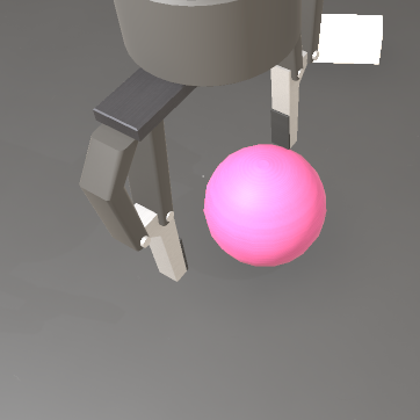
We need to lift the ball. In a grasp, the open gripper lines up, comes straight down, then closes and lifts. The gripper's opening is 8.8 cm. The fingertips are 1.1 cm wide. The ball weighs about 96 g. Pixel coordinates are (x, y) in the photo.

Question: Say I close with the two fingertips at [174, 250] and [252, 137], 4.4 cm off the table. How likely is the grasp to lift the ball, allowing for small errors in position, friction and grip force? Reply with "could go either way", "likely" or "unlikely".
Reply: unlikely
